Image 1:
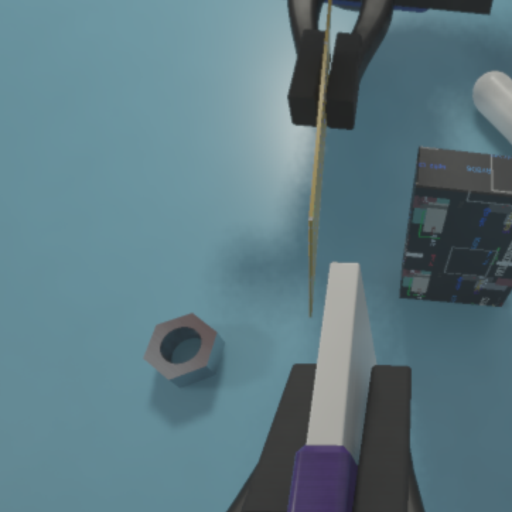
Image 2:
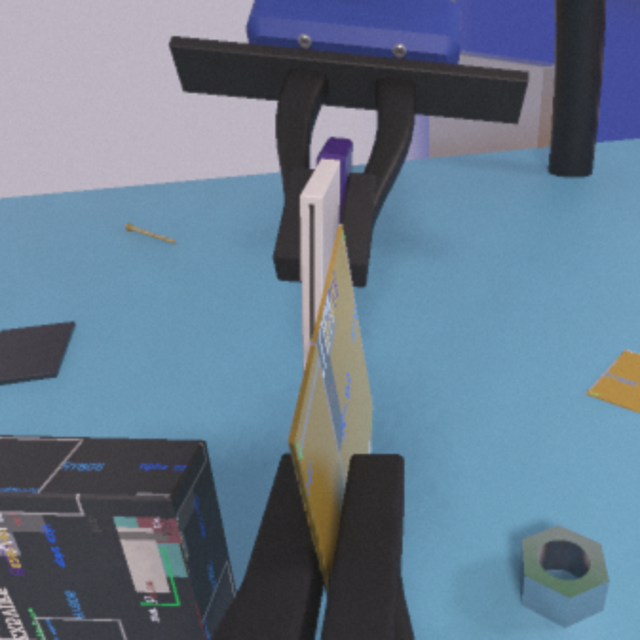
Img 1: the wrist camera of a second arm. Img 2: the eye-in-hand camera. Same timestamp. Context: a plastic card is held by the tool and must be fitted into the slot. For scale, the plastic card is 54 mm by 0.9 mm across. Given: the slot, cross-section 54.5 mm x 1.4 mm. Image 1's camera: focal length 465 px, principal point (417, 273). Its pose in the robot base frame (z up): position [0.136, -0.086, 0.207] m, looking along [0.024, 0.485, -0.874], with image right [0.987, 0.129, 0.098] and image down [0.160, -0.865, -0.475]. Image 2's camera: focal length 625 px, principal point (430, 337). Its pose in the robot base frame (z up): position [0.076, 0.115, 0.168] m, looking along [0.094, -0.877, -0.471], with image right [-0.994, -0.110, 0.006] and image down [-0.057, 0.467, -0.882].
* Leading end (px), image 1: (310, 278)
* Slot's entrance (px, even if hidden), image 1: (358, 324)
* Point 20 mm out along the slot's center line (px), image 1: (364, 258)
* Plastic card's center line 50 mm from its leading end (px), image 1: (321, 140)
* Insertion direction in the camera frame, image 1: [-0.02, 0.86, -0.52]
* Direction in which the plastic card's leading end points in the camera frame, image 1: [0.04, 0.88, -0.48]
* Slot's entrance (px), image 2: (312, 297)
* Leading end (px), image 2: (357, 322)
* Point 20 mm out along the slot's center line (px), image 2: (299, 333)
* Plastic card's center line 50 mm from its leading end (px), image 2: (344, 438)
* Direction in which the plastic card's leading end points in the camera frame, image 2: [-0.06, -0.47, 0.88]
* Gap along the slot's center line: 12.8 mm
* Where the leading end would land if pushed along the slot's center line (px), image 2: (361, 300)
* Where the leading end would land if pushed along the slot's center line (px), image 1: (303, 321)
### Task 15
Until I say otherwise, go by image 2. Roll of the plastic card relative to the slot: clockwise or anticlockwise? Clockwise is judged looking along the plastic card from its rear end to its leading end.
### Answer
Anticlockwise
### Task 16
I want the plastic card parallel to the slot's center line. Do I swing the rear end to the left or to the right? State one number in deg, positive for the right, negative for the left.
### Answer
-2
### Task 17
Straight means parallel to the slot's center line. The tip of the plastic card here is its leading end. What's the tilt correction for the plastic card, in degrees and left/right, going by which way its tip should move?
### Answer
2° right
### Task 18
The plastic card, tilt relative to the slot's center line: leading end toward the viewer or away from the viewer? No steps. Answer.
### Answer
Away
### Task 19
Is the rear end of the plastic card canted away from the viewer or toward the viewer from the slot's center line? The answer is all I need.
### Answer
Toward
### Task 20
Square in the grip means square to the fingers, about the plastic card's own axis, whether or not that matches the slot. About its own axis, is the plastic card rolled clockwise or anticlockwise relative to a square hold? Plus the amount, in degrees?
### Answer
Anticlockwise, 6°
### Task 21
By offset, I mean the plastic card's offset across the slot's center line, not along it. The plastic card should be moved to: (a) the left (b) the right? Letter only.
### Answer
a
